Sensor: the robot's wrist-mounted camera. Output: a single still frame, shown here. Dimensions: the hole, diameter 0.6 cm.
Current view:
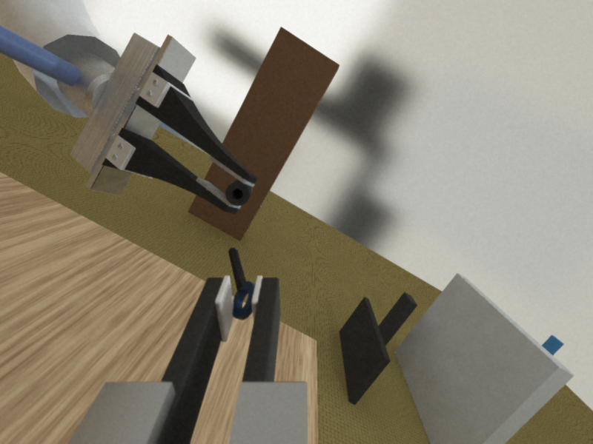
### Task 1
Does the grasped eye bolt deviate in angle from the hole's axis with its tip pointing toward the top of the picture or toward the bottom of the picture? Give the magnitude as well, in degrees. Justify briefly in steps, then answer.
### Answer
Tip at [233, 251]
30 mm back along its center line: [241, 285]
If it were straight, that would be at [225, 270]
The difference has a component of 17.5 px toward the bottom of the picture
At about 2.14 px/mm, that's 17.5 / 2.14 = 8.2 mm
Its rear end leans asin(8.2 / 30) = 16° that way, so its tip points toward the top of the picture
Final answer: up, 16°
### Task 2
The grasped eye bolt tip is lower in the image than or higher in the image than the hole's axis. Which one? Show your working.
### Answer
Tip at [233, 251], hole at [237, 194]
Gap along the axis ≈ 15.2 mm
Pushed straight in, it lands at [235, 243]
Its miss has a component of 49.4 px toward the bottom of the picture
Scale that way ≈ 1.73 px/mm
Offset = 49.4 / 1.73 = 28.6 mm
Final answer: lower
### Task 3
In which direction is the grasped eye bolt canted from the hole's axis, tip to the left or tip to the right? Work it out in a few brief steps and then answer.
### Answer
Tip at [233, 251]
30 mm back along its center line: [241, 285]
If it were straight, that would be at [225, 270]
The difference has a component of 14.9 px to the right
At about 2.31 px/mm, that's 14.9 / 2.31 = 6.5 mm
Its rear end leans asin(6.5 / 30) = 13° that way, so its tip points to the left
Final answer: left
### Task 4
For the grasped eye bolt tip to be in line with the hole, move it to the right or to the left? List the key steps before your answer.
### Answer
Tip at [233, 251], hole at [237, 194]
Gap along the axis ≈ 15.2 mm
Pushed straight in, it lands at [235, 243]
Its miss has a component of 3.8 px to the left
Scale that way ≈ 1.8 px/mm
Offset = 3.8 / 1.8 = 2.1 mm
Final answer: right
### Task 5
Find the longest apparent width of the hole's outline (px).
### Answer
11 px
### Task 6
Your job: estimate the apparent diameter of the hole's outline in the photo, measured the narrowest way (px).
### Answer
11 px
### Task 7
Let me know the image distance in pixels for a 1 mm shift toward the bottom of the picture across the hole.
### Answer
1.8
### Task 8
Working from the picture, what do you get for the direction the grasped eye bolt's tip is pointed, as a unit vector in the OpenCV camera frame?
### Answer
[-0.32, -0.45, 0.83]
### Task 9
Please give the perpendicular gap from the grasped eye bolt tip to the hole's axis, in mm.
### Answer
28.6 mm
